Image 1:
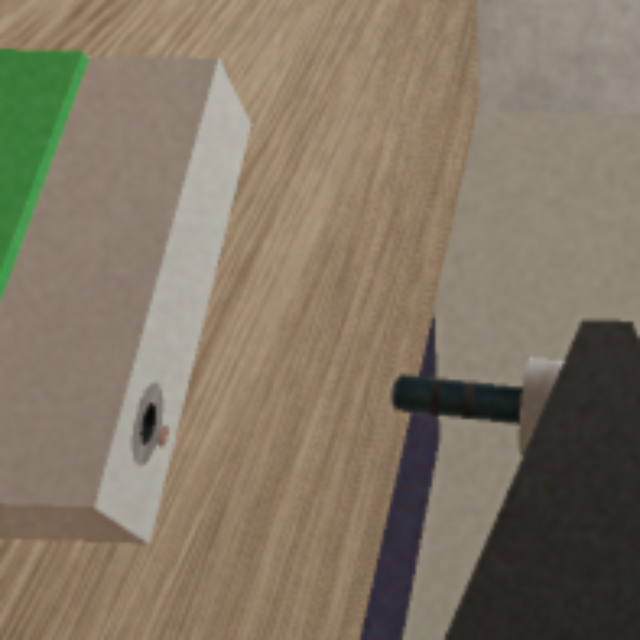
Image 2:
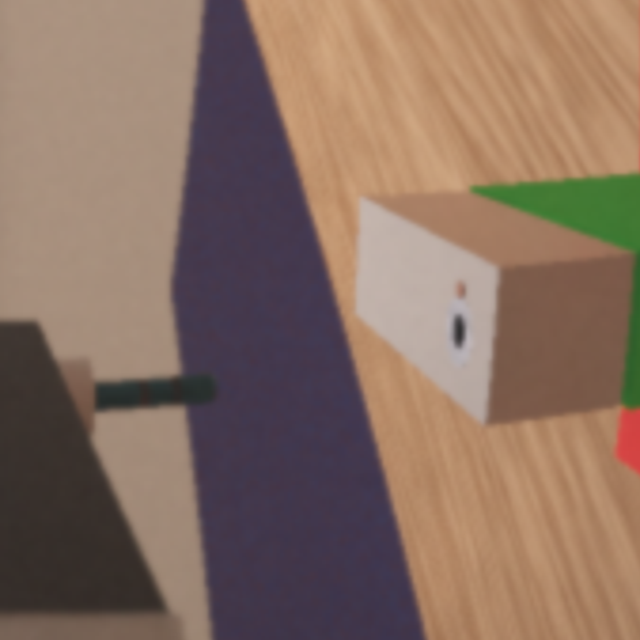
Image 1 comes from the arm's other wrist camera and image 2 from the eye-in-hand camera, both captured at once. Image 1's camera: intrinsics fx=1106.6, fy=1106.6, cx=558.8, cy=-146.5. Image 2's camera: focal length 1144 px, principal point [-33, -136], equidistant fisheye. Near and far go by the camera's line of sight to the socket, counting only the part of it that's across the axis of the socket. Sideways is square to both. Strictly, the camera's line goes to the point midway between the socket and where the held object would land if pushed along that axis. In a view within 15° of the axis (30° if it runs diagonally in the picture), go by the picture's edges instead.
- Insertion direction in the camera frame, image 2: [1.00, 0.01, -0.05]
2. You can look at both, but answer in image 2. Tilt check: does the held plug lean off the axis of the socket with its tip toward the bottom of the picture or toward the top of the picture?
Up
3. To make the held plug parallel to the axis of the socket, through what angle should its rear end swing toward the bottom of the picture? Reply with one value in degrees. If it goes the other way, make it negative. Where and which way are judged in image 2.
-3
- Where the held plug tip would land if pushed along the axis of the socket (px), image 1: [138, 384]
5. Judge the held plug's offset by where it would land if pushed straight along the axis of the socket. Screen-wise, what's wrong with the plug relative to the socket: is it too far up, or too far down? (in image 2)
It's too far down on the screen.
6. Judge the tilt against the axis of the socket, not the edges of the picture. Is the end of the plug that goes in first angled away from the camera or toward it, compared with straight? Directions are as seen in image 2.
away
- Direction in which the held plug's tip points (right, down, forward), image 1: [-0.99, -0.05, 0.12]
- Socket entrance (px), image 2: [459, 331]
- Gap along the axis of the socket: 27.4 mm
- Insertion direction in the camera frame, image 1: [-1.00, -0.01, 0.05]
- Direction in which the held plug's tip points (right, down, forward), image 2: [1.00, -0.01, 0.04]
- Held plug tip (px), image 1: [394, 391]
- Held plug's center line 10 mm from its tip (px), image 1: [487, 402]
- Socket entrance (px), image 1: [148, 423]
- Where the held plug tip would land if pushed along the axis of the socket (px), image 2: [448, 371]
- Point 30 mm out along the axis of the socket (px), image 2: [197, 347]
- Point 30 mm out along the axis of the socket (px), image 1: [422, 432]
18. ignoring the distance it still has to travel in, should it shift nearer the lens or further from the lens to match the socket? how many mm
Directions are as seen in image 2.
nearer the lens, 4.0 mm
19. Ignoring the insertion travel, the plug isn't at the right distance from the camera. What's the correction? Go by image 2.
Bring it closer to the camera.
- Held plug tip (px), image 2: [215, 387]
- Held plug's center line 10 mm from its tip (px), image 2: [125, 394]
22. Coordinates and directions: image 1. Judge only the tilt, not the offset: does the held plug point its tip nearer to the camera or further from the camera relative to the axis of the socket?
Further
